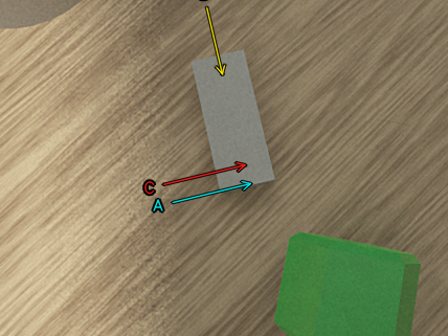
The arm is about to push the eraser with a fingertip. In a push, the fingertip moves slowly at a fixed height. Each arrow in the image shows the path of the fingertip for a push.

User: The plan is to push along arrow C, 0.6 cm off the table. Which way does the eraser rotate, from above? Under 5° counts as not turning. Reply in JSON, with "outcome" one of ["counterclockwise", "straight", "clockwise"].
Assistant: {"outcome": "counterclockwise"}

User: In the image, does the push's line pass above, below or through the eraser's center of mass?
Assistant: Below it

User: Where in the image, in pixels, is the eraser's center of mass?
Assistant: [233, 122]

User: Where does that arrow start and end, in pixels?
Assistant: From [163, 184] to [245, 165]
